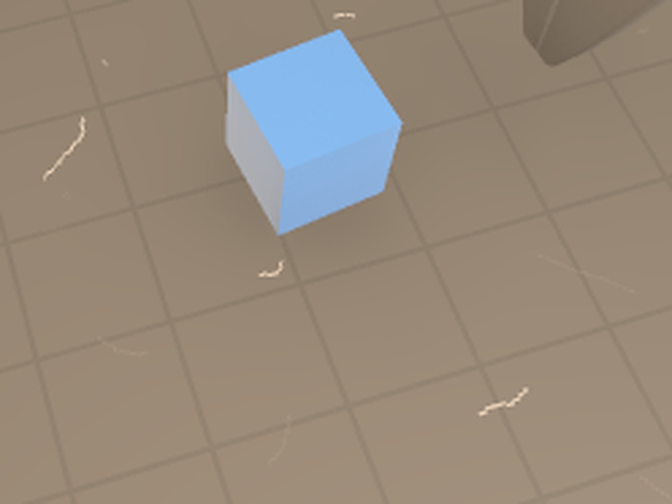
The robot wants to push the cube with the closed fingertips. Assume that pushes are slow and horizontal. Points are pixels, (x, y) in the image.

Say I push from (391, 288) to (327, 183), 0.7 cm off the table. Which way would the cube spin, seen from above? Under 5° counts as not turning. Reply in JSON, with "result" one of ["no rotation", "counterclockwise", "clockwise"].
{"result": "no rotation"}

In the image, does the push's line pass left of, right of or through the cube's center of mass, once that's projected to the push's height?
Through it

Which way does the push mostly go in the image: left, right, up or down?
up
